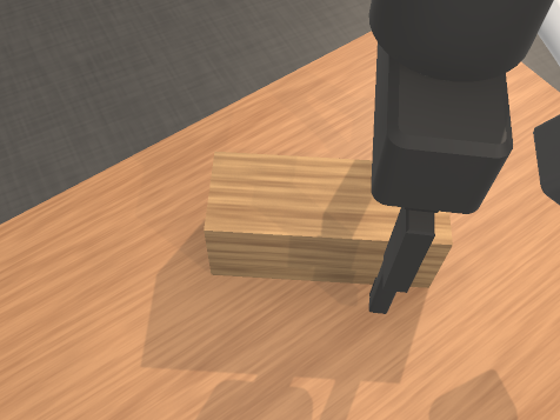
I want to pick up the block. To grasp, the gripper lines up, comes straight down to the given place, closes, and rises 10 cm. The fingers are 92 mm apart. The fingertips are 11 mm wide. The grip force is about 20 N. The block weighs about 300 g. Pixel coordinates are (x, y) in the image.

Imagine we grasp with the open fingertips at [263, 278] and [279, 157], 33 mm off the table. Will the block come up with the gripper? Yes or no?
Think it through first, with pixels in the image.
Way in: clear.
The fingers overlap it by 27 mm from their tips.
Width at the pads: 57 mm
Once gripped, the pads press on it head-on.
Weight: about 300 g
Center of mass: [324, 221], 34 mm horizontally from the middle of where it's gripped
The pads can hold that.
Answer: Yes
